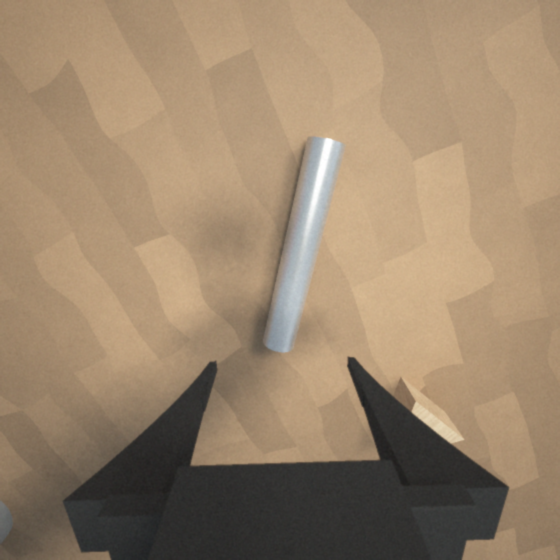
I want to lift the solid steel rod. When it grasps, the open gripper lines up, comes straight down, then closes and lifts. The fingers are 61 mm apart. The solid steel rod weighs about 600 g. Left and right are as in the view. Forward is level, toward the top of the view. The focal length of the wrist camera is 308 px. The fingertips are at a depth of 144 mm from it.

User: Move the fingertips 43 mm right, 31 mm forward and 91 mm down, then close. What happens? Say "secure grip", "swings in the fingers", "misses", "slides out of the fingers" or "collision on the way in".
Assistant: collision on the way in

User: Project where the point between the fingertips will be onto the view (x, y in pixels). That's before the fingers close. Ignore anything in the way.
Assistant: (339, 252)

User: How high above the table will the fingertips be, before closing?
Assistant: 16 mm
